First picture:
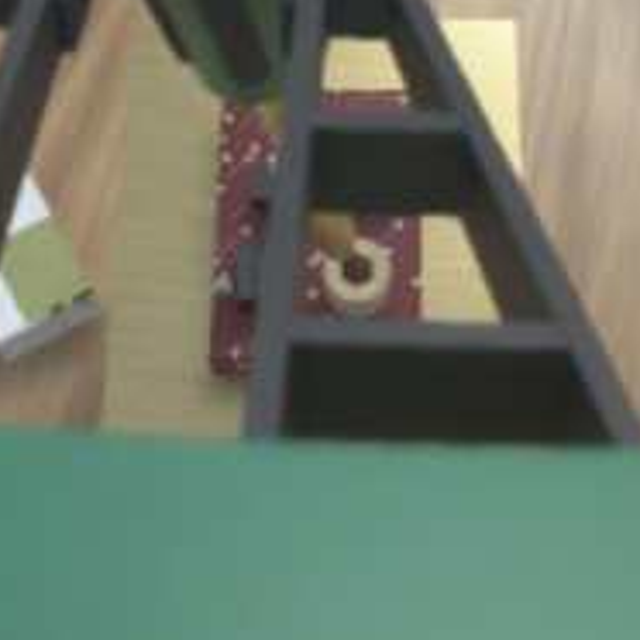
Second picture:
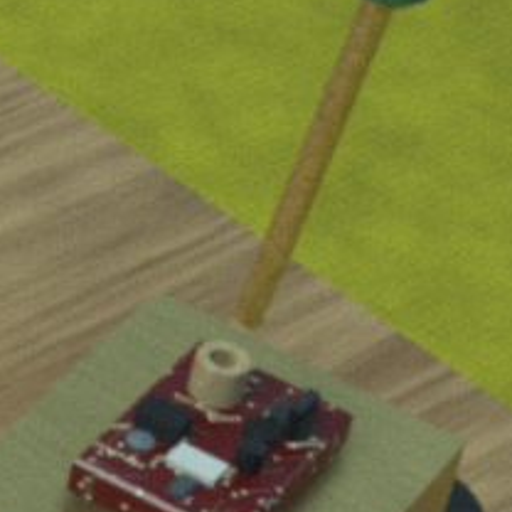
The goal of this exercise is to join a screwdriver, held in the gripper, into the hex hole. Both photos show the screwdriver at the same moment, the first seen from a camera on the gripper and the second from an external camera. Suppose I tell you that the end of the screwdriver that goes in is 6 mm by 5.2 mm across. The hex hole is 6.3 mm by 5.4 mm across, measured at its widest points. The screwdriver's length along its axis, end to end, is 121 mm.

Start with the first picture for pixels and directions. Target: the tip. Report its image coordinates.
[339, 245]
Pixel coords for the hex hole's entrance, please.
[357, 269]
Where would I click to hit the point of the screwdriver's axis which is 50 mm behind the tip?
[293, 127]
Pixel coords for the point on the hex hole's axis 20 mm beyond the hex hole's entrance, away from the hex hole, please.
[356, 222]
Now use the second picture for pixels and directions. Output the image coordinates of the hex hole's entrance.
[223, 358]
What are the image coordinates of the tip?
[246, 320]
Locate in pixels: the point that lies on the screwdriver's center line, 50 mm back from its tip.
[335, 105]
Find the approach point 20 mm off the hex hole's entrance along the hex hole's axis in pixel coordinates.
[245, 275]
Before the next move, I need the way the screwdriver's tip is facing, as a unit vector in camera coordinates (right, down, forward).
[-0.26, 0.78, 0.57]
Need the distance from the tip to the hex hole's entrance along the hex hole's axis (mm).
10.6 mm
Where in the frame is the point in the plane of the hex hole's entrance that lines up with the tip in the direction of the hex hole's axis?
[235, 364]
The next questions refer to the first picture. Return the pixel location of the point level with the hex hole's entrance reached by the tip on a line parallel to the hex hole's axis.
[340, 269]
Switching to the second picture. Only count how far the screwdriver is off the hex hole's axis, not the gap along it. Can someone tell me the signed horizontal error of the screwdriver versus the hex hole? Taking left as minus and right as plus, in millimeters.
+2.5 mm
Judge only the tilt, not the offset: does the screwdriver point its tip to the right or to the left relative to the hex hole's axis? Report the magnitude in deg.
left, 7°
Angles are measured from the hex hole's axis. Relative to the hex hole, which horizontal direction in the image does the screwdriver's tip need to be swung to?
Right
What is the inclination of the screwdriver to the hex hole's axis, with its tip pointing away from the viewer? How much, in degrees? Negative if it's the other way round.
-2
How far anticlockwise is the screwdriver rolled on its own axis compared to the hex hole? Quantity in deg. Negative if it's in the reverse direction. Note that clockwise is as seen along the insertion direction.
-2
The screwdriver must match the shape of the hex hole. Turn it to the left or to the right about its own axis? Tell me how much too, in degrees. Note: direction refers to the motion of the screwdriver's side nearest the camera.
right, 2°
